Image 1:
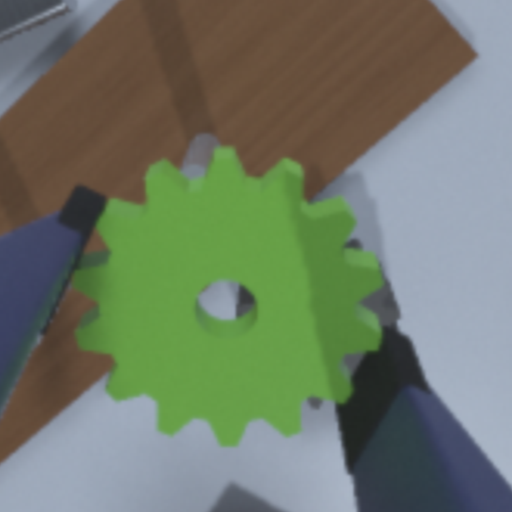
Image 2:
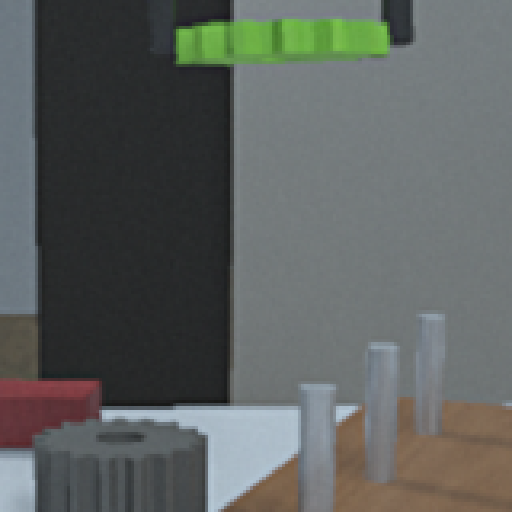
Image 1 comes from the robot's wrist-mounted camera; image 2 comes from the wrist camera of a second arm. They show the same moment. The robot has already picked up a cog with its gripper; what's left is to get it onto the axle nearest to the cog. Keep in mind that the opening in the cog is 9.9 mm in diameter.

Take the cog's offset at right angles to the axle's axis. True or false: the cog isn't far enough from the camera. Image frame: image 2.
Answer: True
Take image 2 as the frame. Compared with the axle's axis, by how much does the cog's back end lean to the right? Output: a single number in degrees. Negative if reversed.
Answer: -2
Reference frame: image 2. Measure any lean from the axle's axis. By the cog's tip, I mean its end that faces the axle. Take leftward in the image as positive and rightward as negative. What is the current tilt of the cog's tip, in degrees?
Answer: -2°
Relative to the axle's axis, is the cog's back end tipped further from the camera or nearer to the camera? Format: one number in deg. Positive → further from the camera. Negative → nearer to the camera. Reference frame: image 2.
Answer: 1
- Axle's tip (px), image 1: (194, 182)
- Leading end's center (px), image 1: (227, 291)
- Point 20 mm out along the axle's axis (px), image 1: (187, 204)
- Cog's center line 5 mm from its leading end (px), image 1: (226, 304)
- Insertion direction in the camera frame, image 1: [0.09, -0.24, 0.97]
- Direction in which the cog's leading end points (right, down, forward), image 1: [0.06, -0.28, 0.96]
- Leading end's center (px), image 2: (282, 58)
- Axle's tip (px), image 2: (317, 387)
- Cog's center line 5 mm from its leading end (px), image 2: (281, 36)
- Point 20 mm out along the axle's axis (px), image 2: (319, 304)
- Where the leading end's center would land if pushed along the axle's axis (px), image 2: (279, 392)
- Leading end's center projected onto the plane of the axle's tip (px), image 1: (241, 175)
